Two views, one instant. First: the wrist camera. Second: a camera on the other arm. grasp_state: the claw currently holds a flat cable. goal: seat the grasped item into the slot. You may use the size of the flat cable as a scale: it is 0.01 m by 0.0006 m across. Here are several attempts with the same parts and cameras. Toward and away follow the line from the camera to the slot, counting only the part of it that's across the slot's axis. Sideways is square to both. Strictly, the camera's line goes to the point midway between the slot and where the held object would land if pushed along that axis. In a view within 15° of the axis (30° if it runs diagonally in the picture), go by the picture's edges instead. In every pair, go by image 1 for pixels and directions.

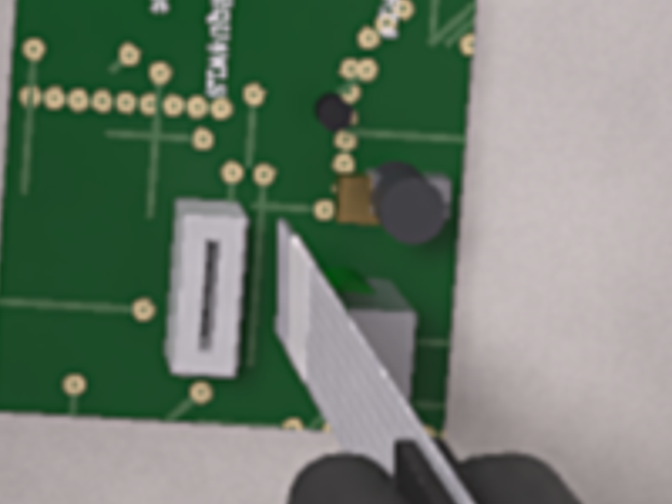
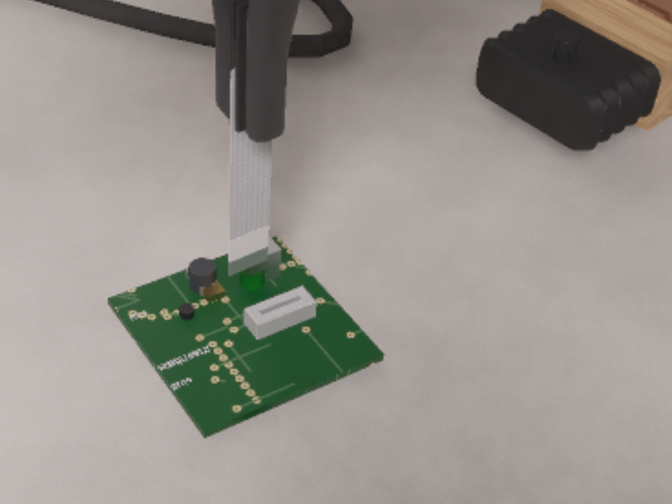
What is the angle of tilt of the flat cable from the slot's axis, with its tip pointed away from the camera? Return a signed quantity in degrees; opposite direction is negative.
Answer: 0

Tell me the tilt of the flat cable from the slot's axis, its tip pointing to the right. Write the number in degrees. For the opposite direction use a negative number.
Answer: 0

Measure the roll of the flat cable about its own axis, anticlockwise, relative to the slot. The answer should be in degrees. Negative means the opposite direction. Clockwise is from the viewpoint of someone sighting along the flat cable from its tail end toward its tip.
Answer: 3

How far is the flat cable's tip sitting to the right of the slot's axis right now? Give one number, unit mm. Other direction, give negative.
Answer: 6.8

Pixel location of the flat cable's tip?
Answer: x=281, y=276

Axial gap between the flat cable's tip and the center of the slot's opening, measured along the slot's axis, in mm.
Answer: 10.8 mm

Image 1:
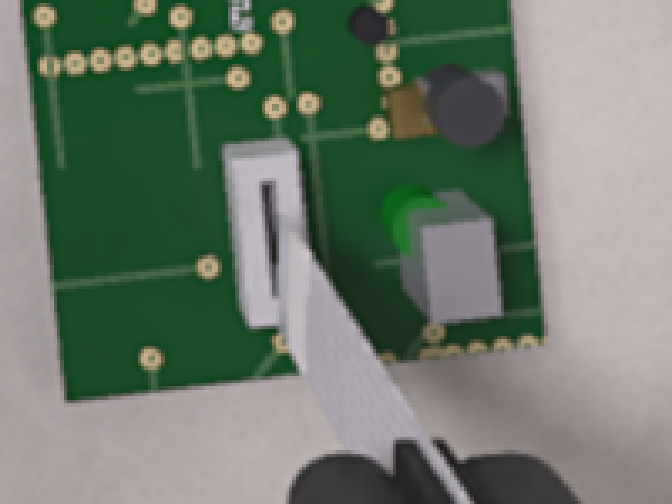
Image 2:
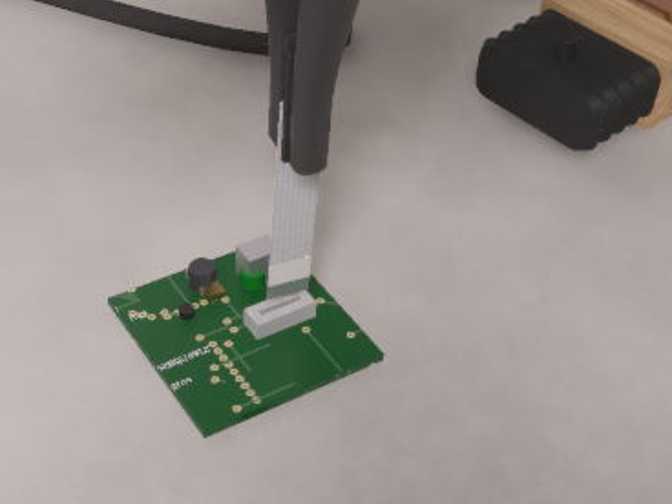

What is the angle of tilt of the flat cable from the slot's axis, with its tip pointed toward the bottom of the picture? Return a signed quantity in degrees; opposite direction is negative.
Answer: -1

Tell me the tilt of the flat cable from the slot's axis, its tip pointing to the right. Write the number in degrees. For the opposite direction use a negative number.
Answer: 0

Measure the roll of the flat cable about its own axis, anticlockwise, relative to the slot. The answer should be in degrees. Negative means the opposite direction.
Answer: -7

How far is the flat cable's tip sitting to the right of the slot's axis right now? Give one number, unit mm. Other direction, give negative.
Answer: 0.0

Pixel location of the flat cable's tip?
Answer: x=281, y=269

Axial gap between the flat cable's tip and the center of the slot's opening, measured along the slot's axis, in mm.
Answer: 2.6 mm

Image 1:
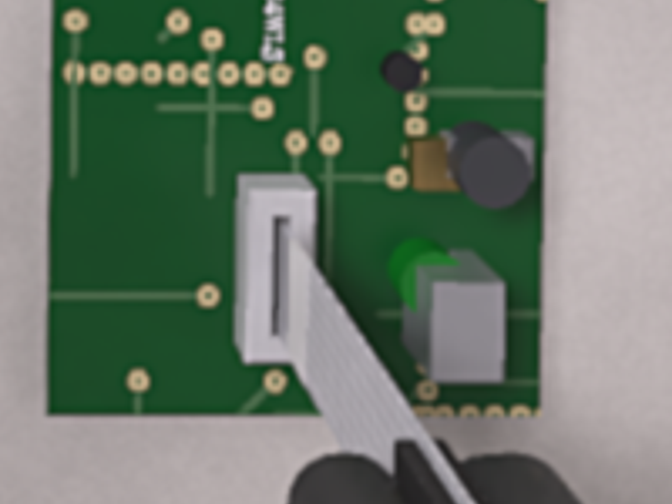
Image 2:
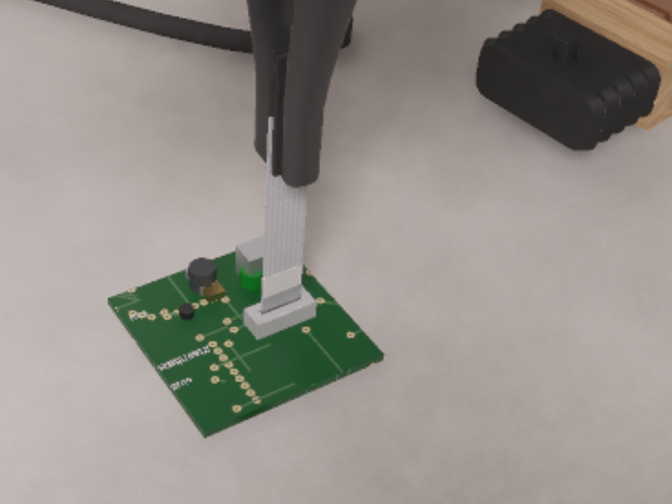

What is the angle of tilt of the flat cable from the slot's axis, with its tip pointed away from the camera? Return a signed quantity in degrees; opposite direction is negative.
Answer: 0

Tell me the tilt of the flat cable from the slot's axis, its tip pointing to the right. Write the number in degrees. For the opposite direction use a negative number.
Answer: 0

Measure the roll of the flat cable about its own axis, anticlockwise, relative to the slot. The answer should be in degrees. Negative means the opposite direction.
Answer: 0

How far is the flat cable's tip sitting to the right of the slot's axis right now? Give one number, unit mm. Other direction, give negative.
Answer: 0.0

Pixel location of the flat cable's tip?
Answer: x=281, y=278

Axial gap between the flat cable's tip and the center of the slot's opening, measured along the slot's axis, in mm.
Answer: 0.1 mm

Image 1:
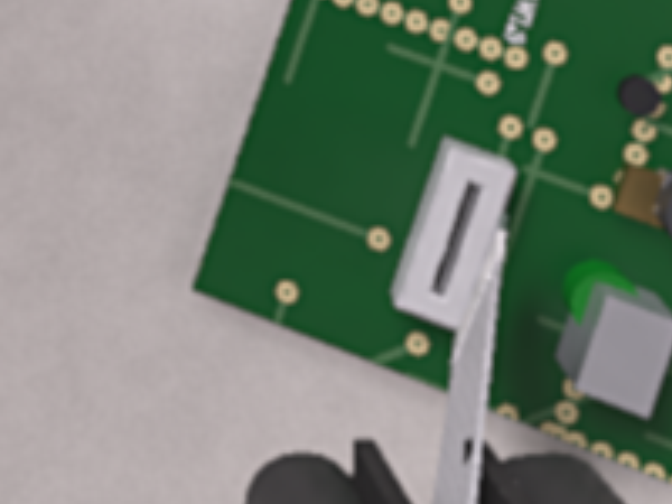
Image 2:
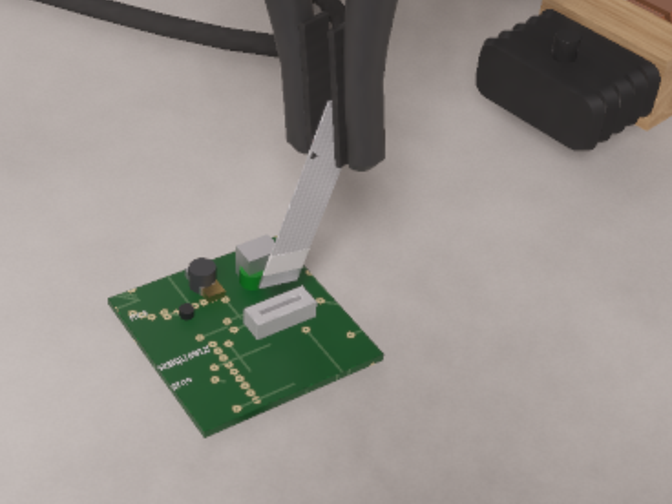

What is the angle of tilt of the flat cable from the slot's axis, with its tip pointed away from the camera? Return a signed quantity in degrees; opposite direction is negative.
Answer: -1

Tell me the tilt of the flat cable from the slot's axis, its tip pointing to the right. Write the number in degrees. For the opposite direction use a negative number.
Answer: 13

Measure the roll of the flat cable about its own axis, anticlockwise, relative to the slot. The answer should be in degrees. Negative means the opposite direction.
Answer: -1

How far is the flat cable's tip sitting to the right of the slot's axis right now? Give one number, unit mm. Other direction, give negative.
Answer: 1.1

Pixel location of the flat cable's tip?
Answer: x=483, y=264

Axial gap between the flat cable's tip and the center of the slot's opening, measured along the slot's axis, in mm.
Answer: 5.1 mm

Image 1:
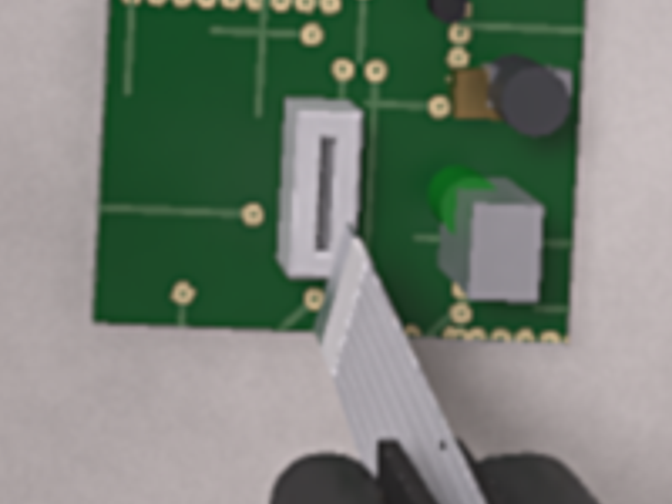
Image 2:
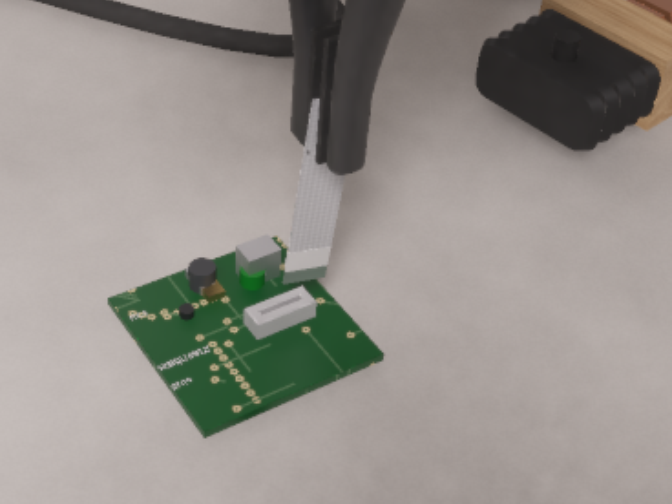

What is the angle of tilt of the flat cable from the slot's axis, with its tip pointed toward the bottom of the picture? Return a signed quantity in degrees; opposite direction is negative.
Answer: -1

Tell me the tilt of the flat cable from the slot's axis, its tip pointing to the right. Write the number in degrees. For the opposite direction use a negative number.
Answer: 6

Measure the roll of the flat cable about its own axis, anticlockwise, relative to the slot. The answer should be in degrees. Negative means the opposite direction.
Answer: -13

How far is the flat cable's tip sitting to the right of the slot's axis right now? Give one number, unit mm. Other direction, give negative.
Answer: -0.7

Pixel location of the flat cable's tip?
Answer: x=333, y=276

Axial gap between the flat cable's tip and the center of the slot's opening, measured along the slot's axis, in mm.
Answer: 5.3 mm

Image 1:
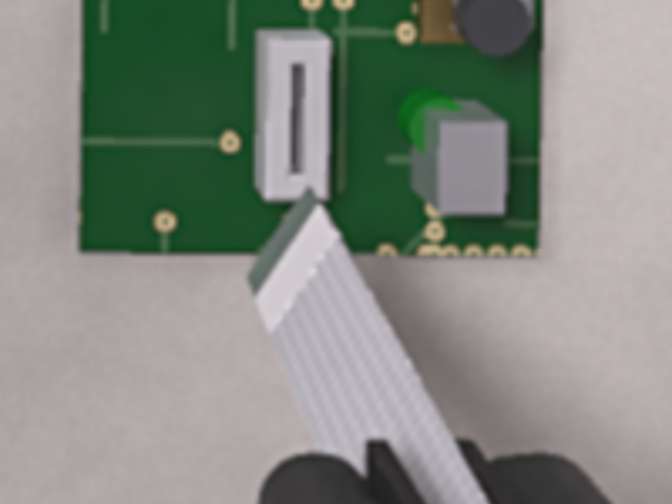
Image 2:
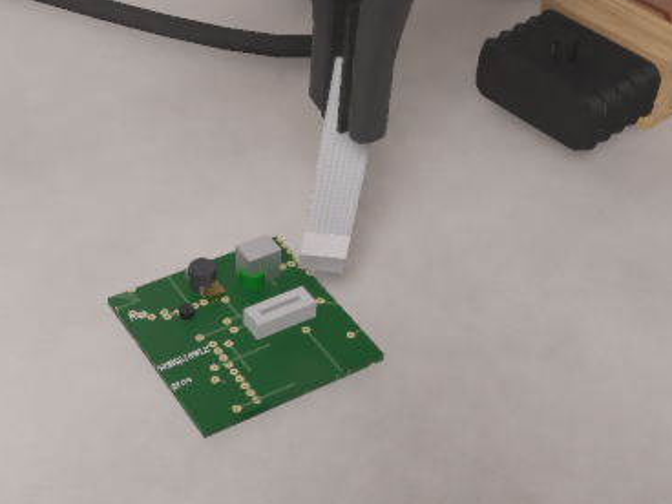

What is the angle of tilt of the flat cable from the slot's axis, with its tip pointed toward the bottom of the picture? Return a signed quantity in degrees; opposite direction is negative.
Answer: -6

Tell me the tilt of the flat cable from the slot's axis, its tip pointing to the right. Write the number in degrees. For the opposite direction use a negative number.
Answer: 0

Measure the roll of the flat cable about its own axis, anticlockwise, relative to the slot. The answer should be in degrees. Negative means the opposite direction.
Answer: -31

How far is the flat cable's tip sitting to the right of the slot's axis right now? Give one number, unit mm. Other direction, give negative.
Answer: -4.1

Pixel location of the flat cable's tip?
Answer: x=279, y=233

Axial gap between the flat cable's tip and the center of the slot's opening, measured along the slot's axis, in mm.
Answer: 10.5 mm
